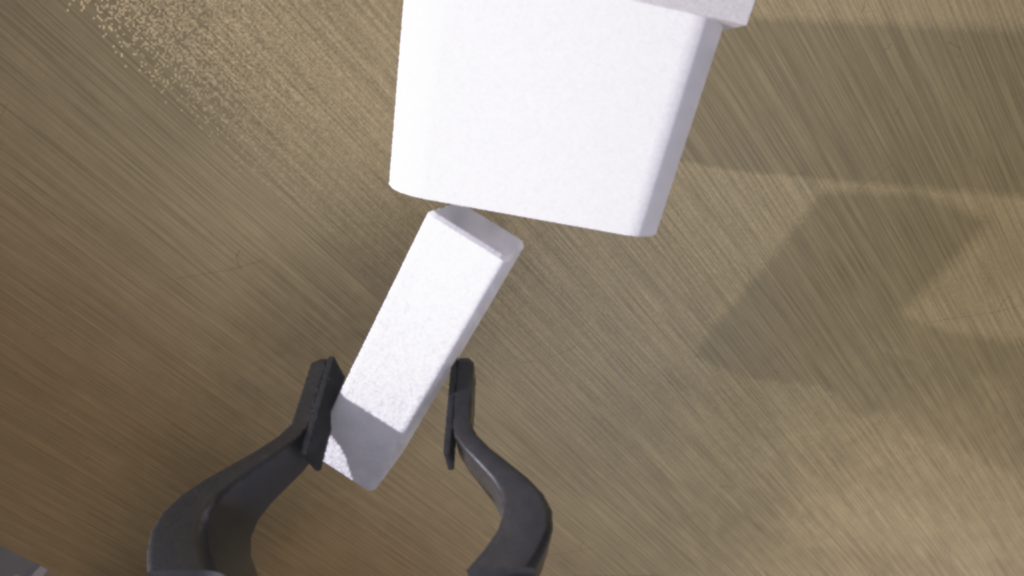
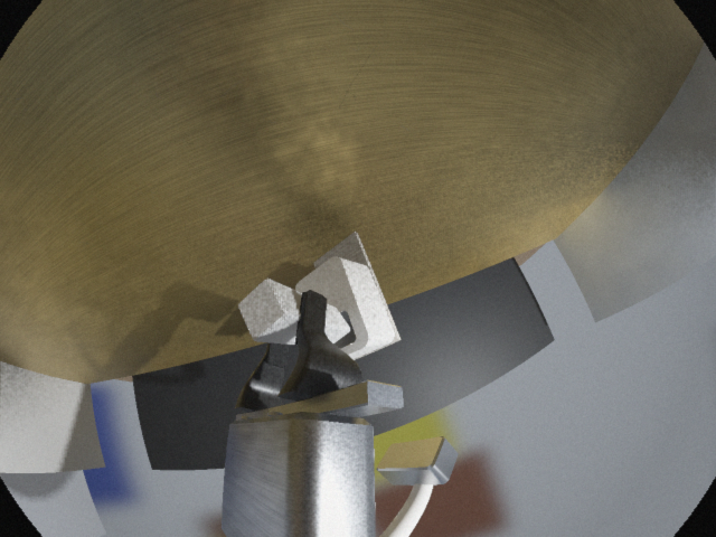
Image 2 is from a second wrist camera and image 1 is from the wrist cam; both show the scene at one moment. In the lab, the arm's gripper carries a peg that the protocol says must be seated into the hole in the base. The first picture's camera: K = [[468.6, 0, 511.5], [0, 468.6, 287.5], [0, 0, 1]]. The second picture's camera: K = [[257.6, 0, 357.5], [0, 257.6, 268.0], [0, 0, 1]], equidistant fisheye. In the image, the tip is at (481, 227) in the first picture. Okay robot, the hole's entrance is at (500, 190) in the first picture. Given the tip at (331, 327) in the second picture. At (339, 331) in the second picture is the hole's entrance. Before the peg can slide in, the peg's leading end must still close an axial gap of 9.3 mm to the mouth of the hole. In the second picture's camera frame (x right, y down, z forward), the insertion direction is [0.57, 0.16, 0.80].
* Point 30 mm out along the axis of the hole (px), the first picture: (478, 315)
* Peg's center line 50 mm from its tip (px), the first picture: (392, 391)
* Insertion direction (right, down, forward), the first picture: [0.18, -0.90, -0.40]
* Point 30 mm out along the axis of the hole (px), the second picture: (306, 332)
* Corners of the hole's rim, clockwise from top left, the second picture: (323, 322), (345, 309), (356, 340), (332, 351)
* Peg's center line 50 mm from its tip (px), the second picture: (289, 317)
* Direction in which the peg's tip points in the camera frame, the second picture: [0.30, 0.30, 0.91]
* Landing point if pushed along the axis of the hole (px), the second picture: (341, 326)
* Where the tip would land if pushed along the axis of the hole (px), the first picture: (488, 185)
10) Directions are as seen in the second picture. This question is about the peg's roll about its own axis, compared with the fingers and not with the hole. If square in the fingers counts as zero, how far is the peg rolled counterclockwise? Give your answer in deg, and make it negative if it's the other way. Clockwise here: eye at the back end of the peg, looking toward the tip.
15
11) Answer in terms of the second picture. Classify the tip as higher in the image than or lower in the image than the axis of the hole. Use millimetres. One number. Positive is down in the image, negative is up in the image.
-2.8
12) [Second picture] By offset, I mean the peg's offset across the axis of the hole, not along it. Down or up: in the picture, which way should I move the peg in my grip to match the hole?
down
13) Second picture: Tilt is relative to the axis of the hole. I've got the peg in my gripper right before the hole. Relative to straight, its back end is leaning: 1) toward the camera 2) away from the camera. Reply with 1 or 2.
1
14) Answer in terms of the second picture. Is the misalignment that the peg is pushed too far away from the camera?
No
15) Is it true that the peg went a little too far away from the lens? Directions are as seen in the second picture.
No
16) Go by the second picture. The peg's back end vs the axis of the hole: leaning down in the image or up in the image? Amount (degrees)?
Up, 5°
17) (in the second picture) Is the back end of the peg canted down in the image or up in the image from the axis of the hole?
Up
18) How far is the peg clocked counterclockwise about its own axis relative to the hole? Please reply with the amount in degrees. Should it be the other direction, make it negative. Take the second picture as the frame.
15
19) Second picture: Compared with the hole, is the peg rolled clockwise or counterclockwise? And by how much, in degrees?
Counterclockwise, 15°
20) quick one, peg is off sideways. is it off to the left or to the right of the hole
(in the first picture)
to the left
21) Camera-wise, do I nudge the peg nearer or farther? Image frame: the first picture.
nearer
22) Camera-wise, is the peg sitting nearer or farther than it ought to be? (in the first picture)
farther
